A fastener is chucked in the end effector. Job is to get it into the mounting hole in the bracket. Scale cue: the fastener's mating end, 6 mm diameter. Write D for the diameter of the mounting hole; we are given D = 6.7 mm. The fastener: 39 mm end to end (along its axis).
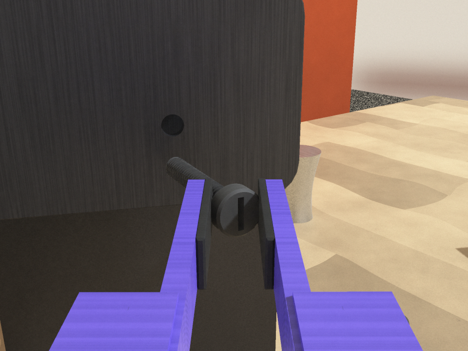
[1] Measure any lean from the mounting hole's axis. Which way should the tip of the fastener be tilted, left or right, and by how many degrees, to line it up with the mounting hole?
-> Right, 15 degrees
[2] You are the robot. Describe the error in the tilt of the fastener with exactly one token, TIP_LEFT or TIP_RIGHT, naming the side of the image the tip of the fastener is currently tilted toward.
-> TIP_LEFT
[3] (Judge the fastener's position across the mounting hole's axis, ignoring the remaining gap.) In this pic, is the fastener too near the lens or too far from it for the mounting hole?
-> Too far
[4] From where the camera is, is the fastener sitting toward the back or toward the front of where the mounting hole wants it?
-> back
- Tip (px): [174, 166]
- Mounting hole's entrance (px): [172, 125]
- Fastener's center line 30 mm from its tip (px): [222, 200]
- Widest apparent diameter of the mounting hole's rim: 23 px
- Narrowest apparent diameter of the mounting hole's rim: 22 px
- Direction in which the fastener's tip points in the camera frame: [-0.46, -0.28, 0.84]
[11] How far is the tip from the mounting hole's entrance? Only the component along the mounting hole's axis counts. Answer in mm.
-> Can't tell exactly when looking along the axis: roughly 5 to 21 mm. A look from the side would help.
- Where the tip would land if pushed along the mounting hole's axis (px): [172, 157]
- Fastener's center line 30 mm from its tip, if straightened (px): [188, 206]
